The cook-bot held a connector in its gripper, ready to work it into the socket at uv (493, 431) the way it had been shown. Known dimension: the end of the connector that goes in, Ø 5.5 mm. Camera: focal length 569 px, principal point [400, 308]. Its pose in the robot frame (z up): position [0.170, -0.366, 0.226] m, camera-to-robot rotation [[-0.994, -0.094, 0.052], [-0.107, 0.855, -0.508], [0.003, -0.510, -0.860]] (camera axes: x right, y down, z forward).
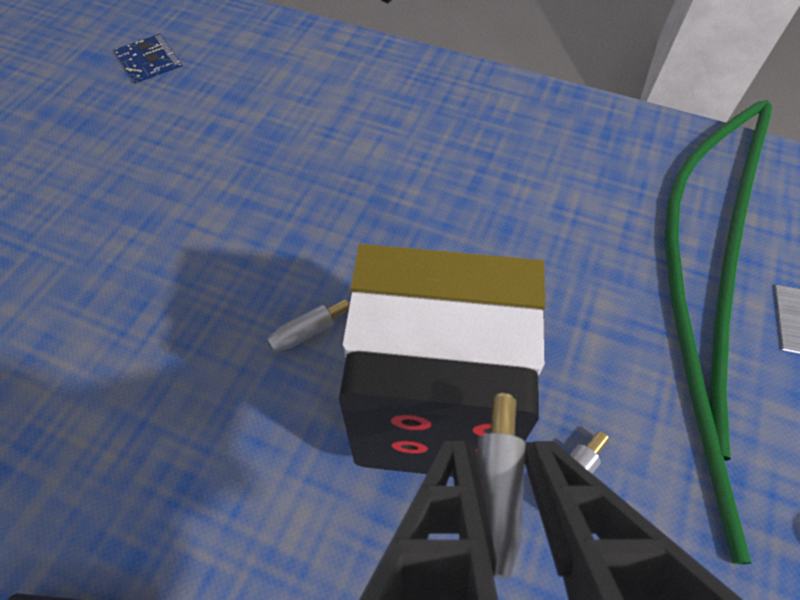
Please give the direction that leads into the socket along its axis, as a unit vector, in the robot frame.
[0.00, -1.00, 0.00]
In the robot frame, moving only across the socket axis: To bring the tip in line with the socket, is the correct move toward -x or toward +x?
-x
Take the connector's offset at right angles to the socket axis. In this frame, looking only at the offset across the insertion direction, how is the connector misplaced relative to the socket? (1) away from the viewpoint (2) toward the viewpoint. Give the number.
2
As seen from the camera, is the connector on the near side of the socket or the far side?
near
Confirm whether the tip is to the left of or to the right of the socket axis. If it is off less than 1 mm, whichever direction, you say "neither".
right
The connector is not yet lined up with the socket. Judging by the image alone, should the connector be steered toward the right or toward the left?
Toward the left
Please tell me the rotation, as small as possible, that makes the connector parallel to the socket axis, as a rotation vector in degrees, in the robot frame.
[0, 0, 3]
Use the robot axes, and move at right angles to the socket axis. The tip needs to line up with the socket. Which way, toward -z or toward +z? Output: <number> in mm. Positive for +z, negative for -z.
-29.8
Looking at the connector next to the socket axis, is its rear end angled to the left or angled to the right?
left
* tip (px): [504, 396]
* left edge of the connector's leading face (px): [496, 396]
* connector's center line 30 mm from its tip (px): [495, 528]
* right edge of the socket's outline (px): [503, 431]
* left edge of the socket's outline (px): [482, 430]
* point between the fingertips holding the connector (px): [498, 448]
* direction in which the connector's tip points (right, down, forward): [0.15, -0.85, 0.50]
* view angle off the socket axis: 70.8°
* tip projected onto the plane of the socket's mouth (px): [504, 390]
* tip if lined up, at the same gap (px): [493, 437]
